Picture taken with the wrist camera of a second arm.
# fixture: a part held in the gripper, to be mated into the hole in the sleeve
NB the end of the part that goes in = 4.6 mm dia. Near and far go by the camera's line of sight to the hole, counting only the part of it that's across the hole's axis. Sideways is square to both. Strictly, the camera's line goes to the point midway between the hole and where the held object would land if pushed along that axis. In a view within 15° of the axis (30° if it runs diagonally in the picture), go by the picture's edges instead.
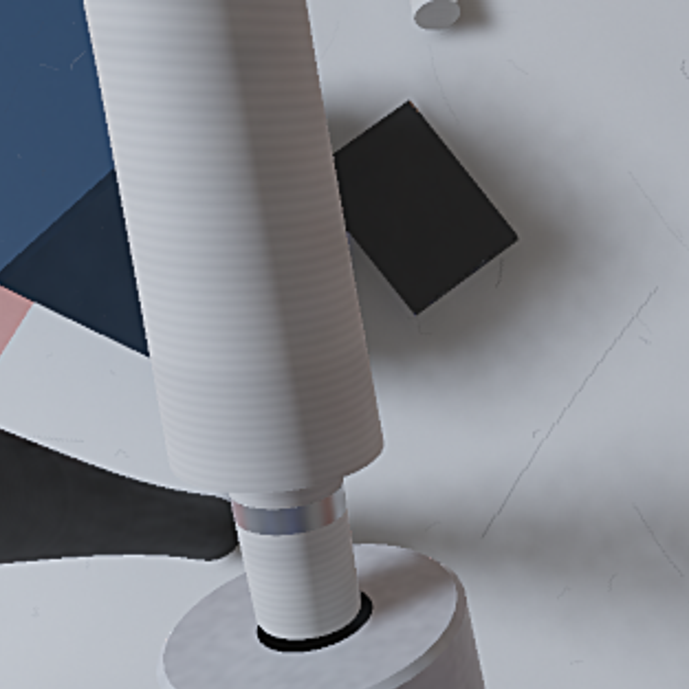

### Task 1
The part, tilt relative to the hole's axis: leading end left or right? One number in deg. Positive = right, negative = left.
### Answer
-6
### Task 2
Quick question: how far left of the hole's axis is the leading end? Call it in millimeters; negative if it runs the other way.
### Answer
+0.2
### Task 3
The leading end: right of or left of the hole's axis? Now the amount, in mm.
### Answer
Left, 0.2 mm
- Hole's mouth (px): x=315, y=618
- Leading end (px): x=310, y=612
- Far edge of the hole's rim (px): x=306, y=590
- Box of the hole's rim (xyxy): [256, 586, 372, 652]
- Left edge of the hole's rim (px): x=257, y=635
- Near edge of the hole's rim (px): x=325, y=647
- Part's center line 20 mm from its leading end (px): x=228, y=161
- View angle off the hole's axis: 57°
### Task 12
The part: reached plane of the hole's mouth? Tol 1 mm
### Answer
Yes
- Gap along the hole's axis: 0.4 mm
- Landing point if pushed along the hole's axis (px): x=312, y=619
